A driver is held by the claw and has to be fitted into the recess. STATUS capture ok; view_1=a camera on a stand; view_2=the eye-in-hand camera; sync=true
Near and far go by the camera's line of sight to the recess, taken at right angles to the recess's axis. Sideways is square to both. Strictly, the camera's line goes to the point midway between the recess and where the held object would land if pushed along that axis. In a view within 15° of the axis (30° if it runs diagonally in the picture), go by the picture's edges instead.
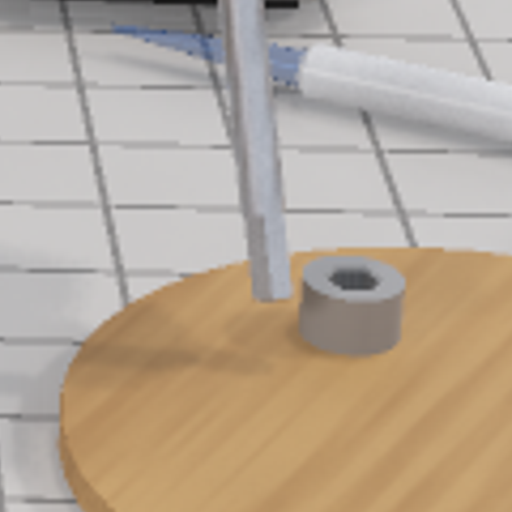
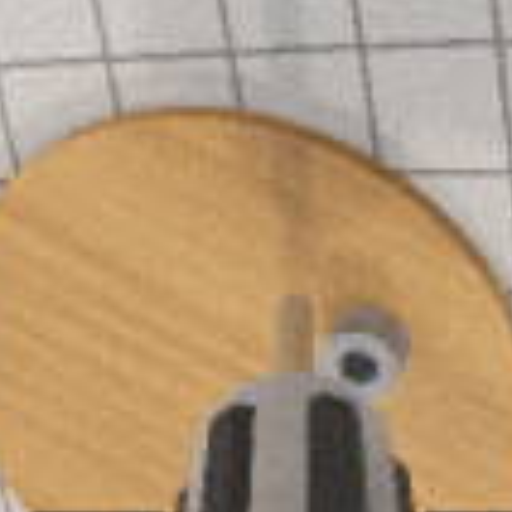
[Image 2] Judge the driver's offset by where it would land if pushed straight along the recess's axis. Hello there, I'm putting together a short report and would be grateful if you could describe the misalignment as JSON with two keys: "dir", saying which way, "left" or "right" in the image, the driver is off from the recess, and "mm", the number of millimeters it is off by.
{"dir": "left", "mm": 11.5}
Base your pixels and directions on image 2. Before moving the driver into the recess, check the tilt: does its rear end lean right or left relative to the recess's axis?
right
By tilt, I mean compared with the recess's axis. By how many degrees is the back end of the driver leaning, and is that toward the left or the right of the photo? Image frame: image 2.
11°, toward the right.
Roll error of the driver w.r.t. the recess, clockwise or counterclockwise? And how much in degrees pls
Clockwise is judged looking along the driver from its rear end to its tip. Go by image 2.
Unclear from this view: probably between 1 deg counterclockwise and 32 deg counterclockwise. I'd look again from closer, or from another side.
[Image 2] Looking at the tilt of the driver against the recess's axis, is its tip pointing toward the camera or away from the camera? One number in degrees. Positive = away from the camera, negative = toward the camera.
16
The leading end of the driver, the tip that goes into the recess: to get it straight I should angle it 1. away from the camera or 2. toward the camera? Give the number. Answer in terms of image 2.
2
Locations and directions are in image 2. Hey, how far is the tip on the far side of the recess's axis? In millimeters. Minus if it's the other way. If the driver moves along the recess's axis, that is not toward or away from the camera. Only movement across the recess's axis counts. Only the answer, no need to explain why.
-4.5
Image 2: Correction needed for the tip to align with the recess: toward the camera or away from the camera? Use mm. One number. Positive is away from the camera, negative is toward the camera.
4.5
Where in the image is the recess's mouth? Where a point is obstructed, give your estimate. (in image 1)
(353, 277)
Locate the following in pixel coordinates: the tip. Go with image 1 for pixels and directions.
(273, 298)
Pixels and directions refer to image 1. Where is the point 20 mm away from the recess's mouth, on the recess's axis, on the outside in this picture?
(367, 120)
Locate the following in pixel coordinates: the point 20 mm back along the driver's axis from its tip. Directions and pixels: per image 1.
(254, 124)
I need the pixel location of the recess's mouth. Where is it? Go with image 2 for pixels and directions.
(357, 368)
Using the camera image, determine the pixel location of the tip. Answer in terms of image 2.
(294, 306)
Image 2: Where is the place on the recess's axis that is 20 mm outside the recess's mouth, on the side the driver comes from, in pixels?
(316, 451)
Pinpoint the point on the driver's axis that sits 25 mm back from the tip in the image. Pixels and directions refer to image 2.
(294, 379)
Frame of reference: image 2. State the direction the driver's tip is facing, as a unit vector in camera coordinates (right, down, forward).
[0.00, -0.34, 0.94]
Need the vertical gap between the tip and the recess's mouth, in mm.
0.8
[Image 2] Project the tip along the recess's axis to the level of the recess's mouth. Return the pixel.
(296, 303)
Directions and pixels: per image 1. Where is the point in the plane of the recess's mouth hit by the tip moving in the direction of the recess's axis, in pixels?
(272, 304)
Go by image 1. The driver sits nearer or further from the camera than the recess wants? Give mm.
Nearer, 8.9 mm.
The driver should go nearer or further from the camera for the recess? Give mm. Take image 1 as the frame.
Further, 8.9 mm.
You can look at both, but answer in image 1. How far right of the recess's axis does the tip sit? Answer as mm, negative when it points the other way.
-8.6
